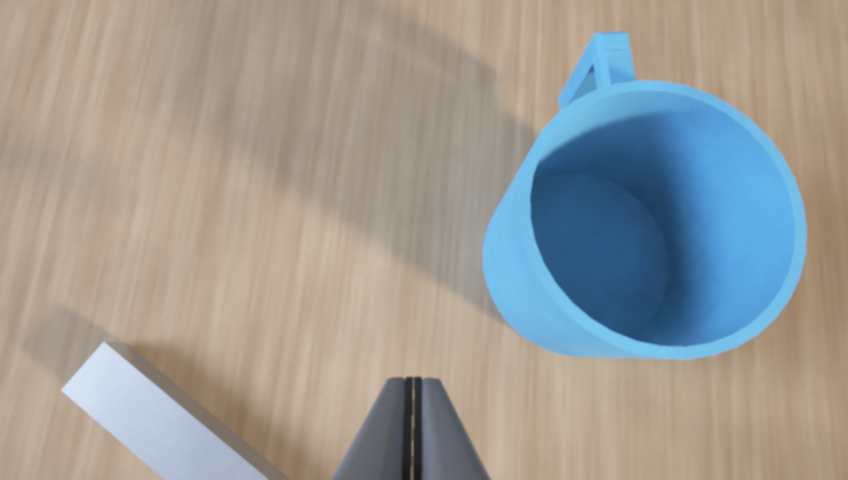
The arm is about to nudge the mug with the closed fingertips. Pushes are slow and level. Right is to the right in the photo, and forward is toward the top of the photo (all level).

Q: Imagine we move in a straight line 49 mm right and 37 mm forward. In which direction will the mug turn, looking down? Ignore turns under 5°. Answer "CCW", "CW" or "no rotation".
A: no rotation

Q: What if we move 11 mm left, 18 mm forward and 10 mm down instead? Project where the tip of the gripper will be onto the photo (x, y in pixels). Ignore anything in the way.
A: (380, 326)

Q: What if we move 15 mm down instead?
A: (413, 381)
